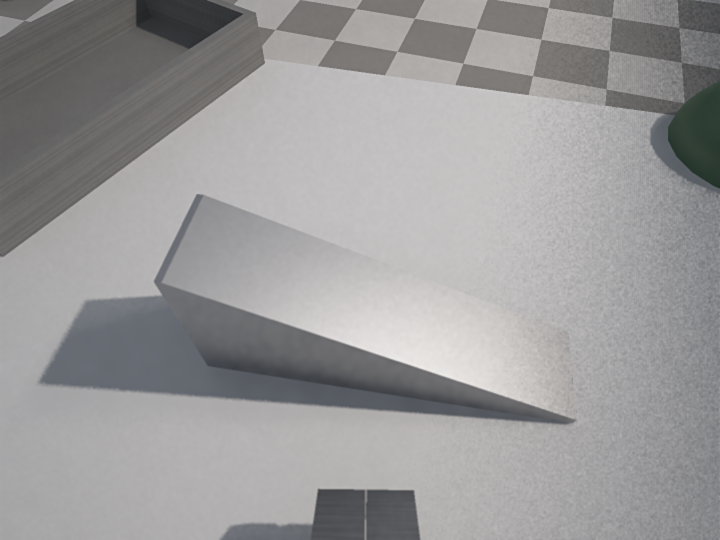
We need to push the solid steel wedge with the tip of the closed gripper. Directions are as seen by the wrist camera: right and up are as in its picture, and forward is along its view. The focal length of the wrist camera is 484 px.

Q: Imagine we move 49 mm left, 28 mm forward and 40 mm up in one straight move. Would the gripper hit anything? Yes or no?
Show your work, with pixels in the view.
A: Path of the gripper's tip: (365, 512) to (197, 328)
Height above the table: 18 mm to 18 mm
After 54 mm, a finger hits the solid steel wedge at (264, 339).
Answer: Yes

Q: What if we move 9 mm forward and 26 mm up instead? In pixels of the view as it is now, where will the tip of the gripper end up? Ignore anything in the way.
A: (365, 389)
